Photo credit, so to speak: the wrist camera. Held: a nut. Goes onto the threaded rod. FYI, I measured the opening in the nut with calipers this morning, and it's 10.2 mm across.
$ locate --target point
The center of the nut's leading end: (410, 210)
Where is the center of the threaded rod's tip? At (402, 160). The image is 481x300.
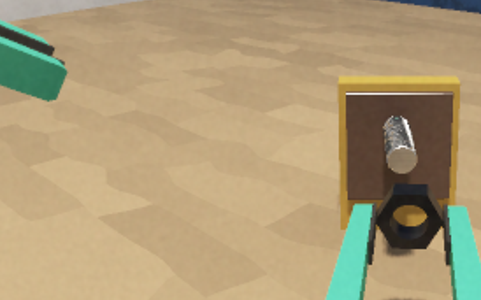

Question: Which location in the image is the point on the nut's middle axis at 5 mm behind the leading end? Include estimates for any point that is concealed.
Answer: (409, 217)
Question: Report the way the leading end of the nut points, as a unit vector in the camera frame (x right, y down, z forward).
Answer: [0.04, -0.21, 0.98]
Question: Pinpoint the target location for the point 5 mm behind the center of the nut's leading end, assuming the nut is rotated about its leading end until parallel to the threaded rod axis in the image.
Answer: (411, 217)
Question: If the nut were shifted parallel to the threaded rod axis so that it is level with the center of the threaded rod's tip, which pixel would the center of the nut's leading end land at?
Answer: (403, 168)
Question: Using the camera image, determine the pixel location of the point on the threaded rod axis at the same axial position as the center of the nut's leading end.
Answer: (409, 201)
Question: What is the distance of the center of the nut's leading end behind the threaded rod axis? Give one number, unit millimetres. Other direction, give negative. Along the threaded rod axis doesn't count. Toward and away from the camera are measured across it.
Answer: 3
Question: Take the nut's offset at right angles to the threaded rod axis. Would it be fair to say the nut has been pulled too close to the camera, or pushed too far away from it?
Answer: pushed
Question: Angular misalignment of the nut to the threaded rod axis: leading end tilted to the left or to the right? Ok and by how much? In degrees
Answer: 6 degrees right
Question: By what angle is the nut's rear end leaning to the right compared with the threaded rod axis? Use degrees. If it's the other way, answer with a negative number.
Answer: -6
